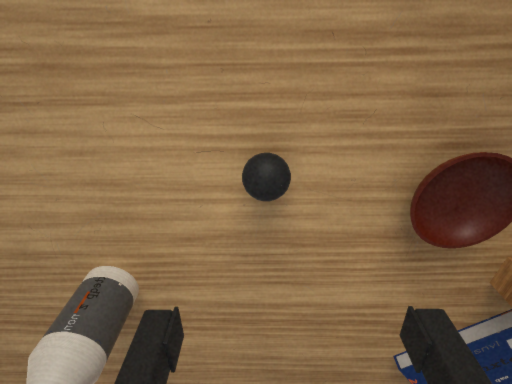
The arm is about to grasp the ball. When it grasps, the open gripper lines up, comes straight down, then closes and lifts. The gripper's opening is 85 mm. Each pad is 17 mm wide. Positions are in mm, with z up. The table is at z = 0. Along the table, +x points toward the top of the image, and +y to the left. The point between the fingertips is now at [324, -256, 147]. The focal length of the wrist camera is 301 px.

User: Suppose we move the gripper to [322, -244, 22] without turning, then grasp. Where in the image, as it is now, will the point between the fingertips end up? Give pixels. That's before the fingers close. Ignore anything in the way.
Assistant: [260, 181]

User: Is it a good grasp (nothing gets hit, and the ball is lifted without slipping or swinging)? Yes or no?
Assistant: Yes

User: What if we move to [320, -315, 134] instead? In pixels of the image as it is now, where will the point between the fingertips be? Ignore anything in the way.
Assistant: [427, 303]
